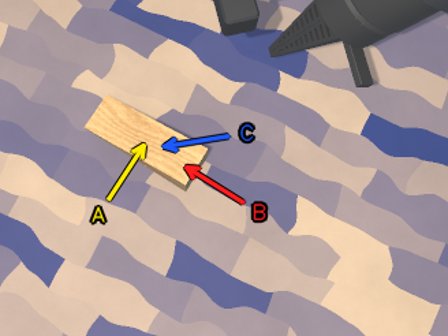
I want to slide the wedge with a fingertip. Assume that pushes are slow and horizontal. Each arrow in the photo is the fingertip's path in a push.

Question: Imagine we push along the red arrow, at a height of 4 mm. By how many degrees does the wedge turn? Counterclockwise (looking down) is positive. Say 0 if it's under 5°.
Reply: 0

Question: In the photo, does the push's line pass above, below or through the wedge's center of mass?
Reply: Through it

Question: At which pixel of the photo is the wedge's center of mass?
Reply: [159, 148]

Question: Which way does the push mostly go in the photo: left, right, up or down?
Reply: left

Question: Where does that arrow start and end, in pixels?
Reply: From [242, 202] to [186, 167]
